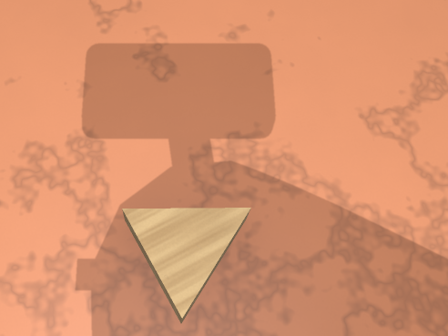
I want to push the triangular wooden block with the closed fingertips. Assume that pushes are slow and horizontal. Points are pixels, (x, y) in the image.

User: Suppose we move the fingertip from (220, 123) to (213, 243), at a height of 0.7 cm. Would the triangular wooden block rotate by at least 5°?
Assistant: Yes.
